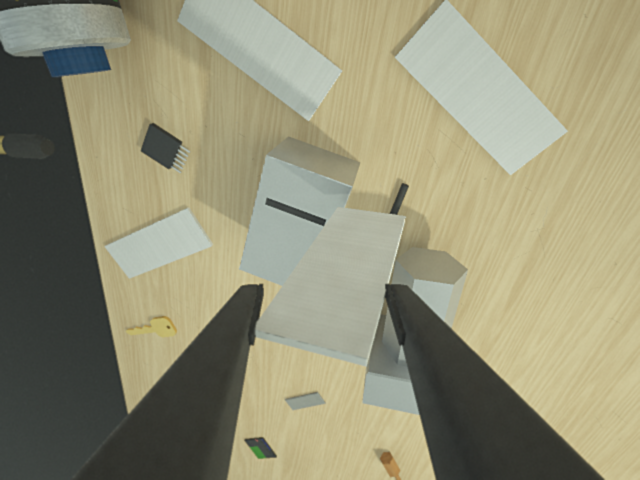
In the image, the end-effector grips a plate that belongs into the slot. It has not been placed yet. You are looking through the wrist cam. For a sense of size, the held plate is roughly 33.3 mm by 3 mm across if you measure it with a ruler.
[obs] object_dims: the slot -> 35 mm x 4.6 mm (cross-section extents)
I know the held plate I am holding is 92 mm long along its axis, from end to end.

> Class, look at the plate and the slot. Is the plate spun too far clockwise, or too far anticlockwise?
anticlockwise

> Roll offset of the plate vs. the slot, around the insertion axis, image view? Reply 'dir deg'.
ccw 17

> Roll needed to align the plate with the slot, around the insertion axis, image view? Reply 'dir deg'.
cw 17

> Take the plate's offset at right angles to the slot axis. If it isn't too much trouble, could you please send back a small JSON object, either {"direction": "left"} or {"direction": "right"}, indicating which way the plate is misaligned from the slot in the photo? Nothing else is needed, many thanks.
{"direction": "right"}

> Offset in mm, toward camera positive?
19.7 mm

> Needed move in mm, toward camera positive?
-19.7 mm

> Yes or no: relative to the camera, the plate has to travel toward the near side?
No

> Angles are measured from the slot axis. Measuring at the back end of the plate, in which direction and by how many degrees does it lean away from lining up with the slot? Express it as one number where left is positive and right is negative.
+7°
